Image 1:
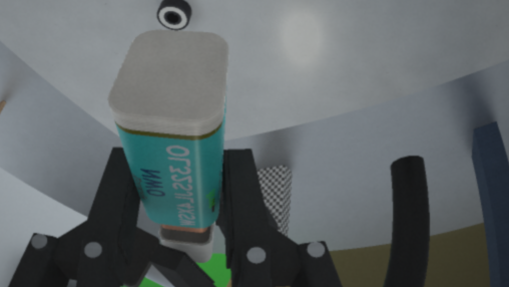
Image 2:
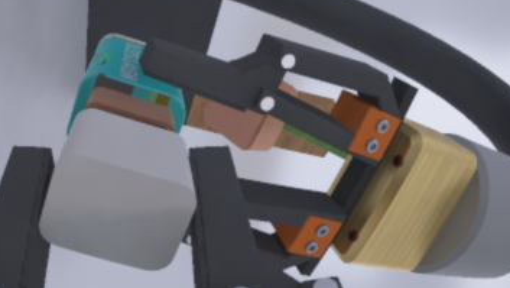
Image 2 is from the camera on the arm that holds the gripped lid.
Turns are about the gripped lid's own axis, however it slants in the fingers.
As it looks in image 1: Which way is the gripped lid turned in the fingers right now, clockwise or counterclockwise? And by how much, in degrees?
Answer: counterclockwise, 18 degrees
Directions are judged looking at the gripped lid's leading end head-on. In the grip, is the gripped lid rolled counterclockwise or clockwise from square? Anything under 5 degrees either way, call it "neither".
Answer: counterclockwise
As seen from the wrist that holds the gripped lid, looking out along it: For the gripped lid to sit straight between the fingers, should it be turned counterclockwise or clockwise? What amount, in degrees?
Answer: counterclockwise, 18 degrees
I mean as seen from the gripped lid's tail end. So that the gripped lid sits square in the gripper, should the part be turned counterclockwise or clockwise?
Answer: counterclockwise
